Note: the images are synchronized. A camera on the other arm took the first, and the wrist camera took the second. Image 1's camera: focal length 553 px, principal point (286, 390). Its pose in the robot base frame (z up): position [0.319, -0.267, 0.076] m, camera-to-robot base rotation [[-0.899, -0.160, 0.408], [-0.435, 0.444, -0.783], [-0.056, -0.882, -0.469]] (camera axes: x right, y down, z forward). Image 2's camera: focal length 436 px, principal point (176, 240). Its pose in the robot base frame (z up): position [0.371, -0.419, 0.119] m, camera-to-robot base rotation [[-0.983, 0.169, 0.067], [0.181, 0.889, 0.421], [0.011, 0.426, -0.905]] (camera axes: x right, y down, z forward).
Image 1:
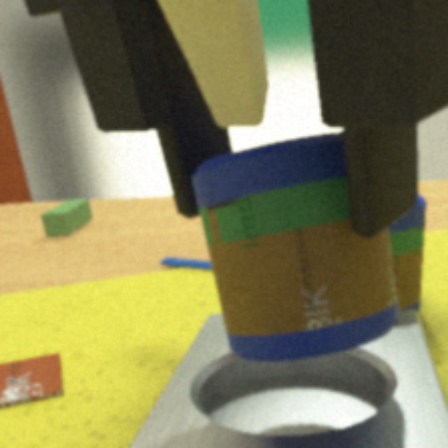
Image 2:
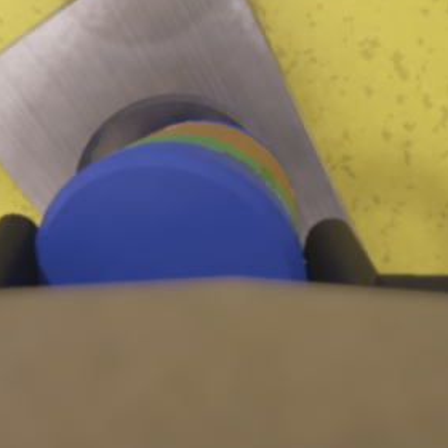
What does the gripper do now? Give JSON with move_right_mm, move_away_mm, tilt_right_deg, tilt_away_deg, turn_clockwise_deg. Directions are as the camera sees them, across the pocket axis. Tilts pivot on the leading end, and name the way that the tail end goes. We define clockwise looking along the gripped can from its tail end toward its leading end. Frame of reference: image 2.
{"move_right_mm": -6.2, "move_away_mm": 1.0, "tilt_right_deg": 12, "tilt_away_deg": 6, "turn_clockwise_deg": 0}
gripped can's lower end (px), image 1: (314, 339)
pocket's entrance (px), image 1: (292, 379)
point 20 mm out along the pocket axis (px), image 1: (288, 305)
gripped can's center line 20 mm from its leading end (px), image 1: (300, 256)
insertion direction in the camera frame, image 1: [0.06, 0.88, 0.47]
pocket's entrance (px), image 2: (176, 200)
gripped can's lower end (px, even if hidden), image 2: (203, 210)
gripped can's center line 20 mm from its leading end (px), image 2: (187, 240)
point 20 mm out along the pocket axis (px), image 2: (177, 231)
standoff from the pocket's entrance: 11.9 mm
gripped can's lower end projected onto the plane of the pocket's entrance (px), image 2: (200, 193)
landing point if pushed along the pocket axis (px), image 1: (316, 382)
